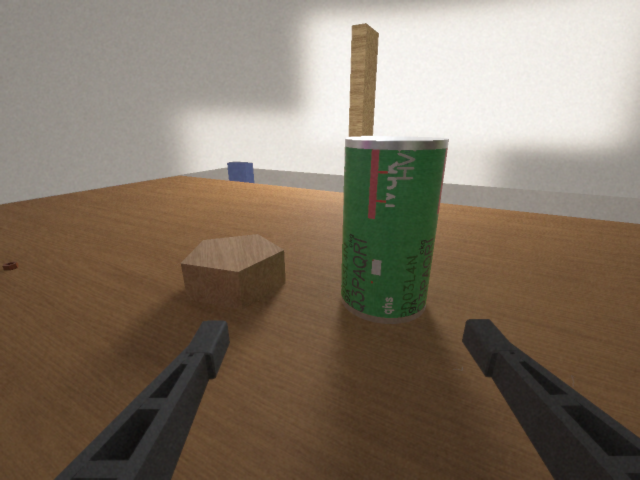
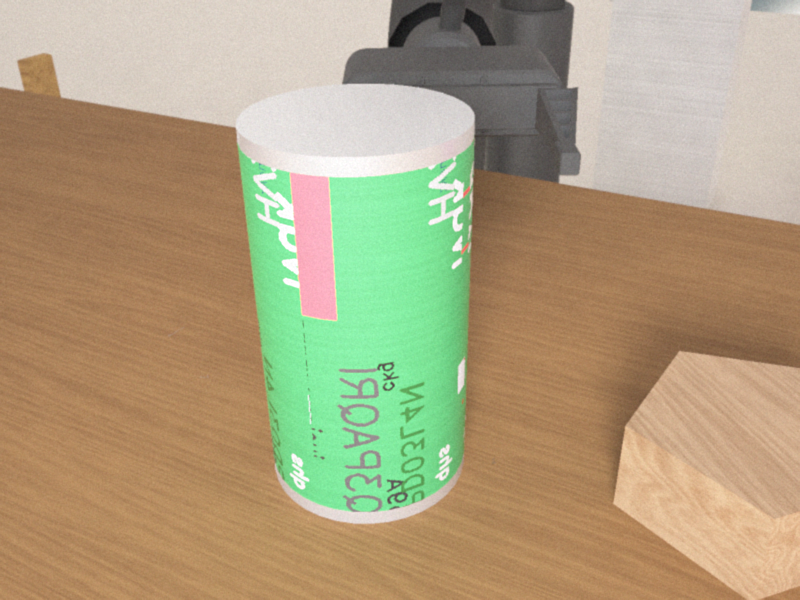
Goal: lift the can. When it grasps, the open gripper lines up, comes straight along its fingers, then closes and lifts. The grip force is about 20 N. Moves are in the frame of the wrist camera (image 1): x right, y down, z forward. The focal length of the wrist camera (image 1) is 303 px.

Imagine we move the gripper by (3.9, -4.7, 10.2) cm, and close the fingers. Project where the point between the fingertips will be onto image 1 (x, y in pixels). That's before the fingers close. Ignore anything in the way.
(389, 220)

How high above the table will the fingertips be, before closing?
6.8 cm

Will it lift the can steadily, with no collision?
Yes

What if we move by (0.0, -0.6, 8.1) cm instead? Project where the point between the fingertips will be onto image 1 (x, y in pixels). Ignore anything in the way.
(335, 283)

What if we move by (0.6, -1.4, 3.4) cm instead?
(352, 279)
